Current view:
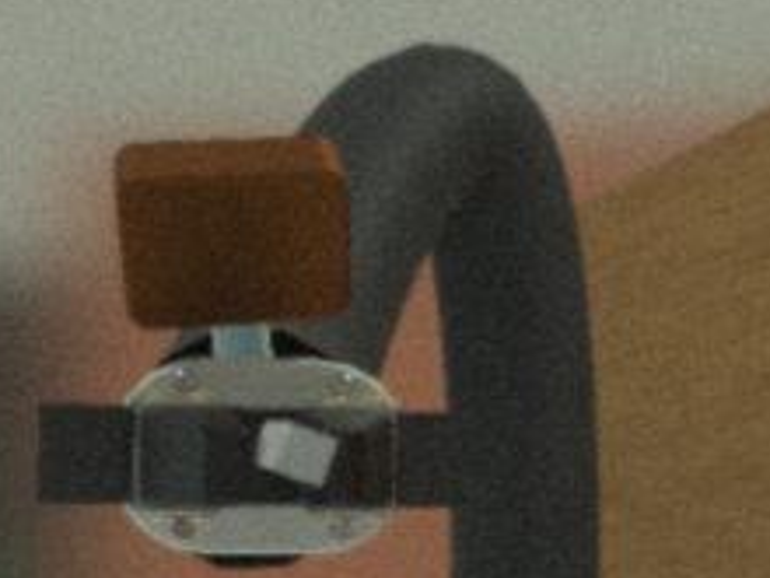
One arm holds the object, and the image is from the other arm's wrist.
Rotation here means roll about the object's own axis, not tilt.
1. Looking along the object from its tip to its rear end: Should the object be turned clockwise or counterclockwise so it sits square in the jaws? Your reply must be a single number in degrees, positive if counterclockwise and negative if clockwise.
19.4
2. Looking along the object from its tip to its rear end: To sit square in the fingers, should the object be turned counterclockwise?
Yes
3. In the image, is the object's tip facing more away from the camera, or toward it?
Toward
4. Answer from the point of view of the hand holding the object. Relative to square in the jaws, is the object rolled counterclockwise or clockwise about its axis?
Counterclockwise
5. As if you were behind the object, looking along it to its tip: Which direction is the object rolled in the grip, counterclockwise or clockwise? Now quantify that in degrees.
Counterclockwise, 19.4°
